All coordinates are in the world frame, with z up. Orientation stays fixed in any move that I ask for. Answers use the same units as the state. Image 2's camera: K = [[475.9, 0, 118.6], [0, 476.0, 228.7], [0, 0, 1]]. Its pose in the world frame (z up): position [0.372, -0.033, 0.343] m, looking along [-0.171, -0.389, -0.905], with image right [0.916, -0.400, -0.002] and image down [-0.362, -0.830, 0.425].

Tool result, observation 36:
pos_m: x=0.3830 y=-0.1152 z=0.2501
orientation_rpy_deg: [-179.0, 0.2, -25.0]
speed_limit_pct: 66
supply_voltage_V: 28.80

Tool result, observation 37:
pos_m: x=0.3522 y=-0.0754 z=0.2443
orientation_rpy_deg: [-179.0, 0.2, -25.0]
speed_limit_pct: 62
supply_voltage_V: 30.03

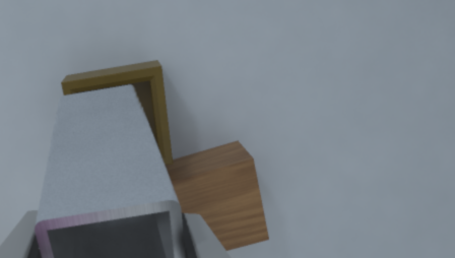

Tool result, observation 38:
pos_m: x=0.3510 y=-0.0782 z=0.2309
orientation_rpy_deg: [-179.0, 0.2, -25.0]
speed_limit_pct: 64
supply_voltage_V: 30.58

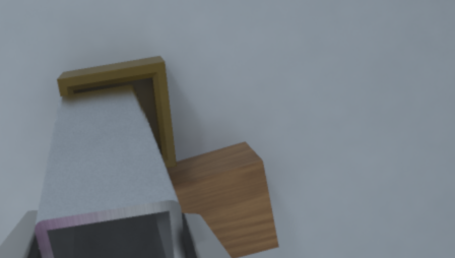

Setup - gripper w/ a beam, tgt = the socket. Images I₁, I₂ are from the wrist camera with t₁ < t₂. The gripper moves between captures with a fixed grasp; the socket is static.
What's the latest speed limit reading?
64%
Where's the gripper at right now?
x=0.3510 y=-0.0782 z=0.2309
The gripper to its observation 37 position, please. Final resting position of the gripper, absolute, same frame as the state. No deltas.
x=0.3522 y=-0.0754 z=0.2443
